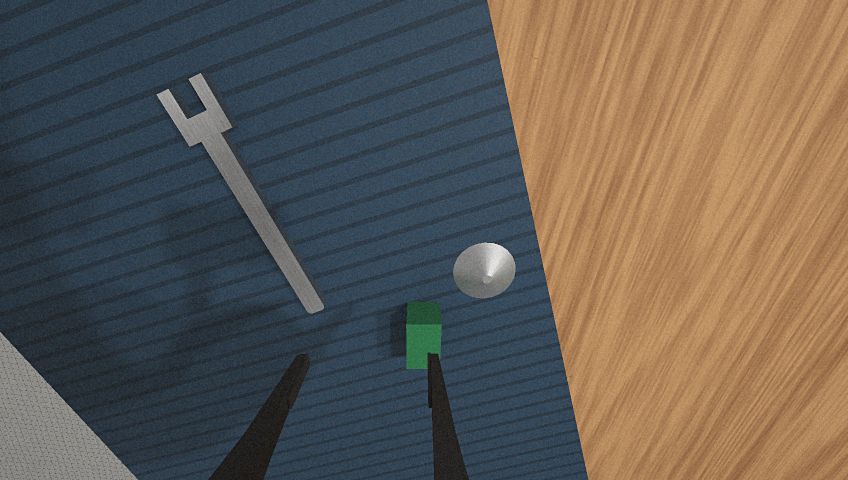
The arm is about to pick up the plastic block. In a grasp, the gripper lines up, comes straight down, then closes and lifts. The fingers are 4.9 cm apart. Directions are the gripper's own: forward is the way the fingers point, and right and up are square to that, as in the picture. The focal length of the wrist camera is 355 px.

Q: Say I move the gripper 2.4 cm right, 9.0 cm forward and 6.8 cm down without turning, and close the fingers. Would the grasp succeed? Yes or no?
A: Yes

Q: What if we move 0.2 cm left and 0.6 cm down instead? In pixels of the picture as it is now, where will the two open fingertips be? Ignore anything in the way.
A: [305, 371] and [421, 370]

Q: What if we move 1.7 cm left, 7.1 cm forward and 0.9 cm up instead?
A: [314, 263] and [397, 263]
